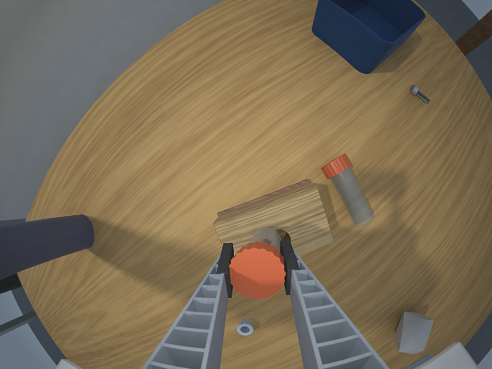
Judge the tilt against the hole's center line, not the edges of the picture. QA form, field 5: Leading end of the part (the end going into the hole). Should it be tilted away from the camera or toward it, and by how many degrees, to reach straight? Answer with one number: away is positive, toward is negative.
-6.9°
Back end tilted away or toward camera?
toward
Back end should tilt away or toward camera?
away
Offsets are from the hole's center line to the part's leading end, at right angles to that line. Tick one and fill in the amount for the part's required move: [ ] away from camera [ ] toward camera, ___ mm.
Away from camera, 5.4 mm
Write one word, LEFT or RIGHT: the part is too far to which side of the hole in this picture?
LEFT
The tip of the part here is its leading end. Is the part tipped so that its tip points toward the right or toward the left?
Its tip points toward the right.
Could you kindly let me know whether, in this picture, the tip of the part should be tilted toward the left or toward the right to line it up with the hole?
The tip should be tilted toward the left.
